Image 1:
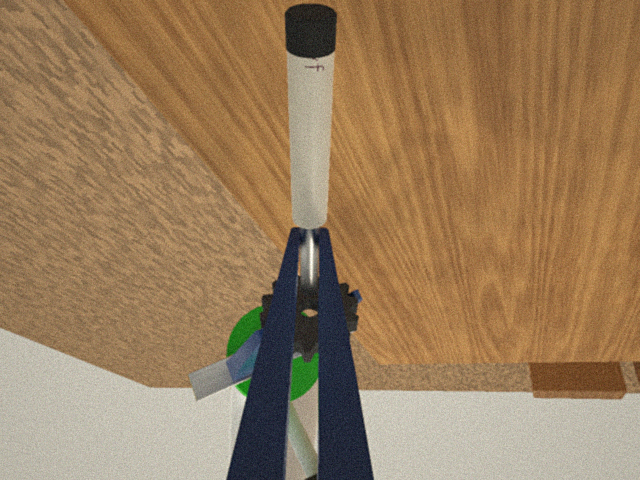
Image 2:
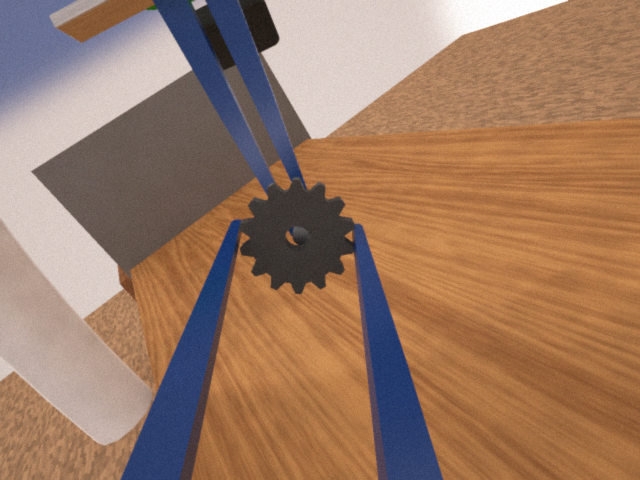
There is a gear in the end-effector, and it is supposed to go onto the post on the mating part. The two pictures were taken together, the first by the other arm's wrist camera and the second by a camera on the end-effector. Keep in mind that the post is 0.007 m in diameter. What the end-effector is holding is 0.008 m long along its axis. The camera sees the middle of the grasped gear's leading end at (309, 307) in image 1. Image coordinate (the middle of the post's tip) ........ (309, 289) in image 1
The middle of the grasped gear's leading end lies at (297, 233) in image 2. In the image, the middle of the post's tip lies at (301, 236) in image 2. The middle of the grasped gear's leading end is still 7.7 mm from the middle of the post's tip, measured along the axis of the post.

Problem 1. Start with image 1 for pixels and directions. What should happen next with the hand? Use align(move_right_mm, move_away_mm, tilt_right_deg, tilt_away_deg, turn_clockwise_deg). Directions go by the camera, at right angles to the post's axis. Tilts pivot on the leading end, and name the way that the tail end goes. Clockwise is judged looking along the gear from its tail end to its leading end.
align(-0.2, 3.1, 0, -1, 0)
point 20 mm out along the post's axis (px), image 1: (308, 318)
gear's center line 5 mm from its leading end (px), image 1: (309, 314)
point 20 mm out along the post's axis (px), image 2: (300, 249)
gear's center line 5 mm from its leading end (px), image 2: (297, 236)
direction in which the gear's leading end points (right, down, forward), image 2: [-0.03, -0.24, 0.97]
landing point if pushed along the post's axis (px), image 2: (298, 229)
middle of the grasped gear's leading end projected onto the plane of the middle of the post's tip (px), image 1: (309, 296)
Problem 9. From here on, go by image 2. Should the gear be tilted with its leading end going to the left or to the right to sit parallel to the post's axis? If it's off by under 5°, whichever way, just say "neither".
neither
